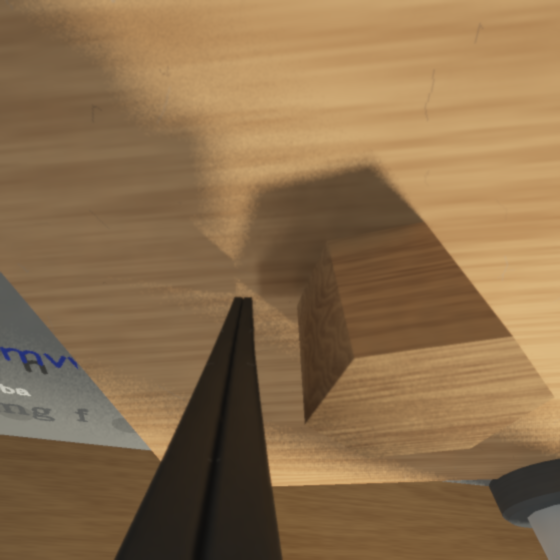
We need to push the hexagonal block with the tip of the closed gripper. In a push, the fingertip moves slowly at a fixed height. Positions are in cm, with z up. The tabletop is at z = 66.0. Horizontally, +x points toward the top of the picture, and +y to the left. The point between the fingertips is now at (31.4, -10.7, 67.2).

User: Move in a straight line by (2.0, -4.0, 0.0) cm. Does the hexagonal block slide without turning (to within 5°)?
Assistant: No.
